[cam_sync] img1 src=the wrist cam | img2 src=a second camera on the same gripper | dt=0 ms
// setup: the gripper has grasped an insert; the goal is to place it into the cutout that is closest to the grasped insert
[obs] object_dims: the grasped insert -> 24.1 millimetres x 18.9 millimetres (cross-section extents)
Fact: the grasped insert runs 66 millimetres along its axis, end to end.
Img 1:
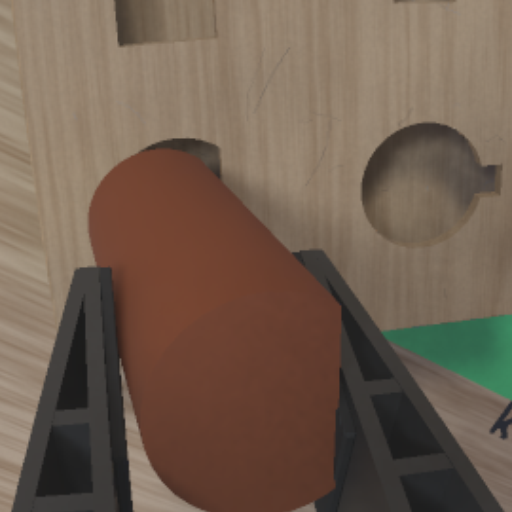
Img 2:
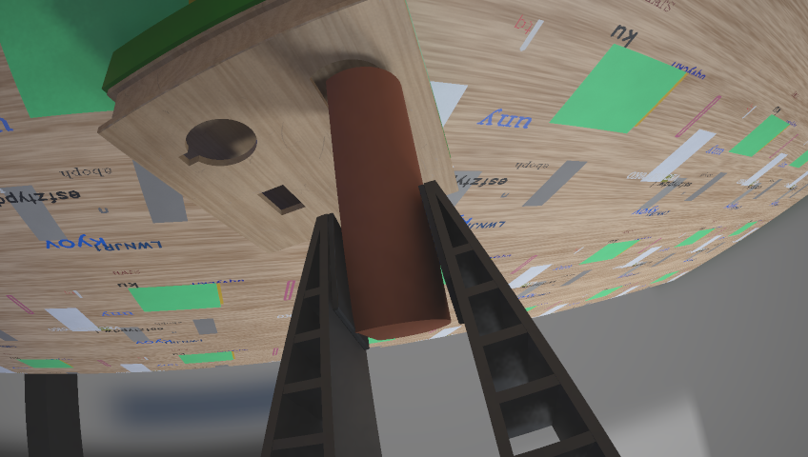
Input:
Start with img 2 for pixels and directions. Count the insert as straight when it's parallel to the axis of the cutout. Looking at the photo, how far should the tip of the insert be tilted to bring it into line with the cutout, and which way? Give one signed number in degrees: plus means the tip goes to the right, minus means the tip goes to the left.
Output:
-4°
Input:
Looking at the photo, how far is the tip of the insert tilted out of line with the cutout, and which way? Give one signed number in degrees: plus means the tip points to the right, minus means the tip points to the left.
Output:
4°
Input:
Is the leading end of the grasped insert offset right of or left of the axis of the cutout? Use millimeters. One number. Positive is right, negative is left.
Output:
+4
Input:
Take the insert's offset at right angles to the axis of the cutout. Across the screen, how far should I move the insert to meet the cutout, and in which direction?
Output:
4 mm to the left
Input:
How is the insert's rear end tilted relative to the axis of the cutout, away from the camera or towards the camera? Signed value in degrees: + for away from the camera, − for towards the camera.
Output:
+4
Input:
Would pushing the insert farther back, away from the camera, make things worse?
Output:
No
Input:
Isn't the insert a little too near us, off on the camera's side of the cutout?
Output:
Yes
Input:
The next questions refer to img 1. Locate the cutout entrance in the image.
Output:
(181, 209)
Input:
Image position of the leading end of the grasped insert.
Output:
(161, 221)
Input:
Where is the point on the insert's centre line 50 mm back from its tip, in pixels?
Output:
(230, 344)
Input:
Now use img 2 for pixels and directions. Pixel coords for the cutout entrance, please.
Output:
(346, 91)
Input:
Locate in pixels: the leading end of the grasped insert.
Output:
(360, 95)
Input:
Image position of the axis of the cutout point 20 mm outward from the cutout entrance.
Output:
(357, 144)
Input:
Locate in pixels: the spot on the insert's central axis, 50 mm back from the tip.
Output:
(386, 265)
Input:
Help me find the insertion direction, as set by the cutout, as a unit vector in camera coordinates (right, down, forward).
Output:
[-0.23, -0.87, 0.44]
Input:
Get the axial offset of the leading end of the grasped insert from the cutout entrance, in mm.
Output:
4 mm
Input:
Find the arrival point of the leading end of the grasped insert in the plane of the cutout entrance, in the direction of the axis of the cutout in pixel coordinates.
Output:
(357, 86)
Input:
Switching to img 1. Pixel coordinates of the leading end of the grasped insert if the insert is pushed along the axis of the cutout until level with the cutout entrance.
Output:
(159, 213)
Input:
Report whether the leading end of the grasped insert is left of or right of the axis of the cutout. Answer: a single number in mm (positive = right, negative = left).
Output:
-4
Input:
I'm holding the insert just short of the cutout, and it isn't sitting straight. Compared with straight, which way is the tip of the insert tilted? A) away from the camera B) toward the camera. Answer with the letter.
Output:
A
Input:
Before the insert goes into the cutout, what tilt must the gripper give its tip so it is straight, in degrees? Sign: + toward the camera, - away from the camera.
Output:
+2°
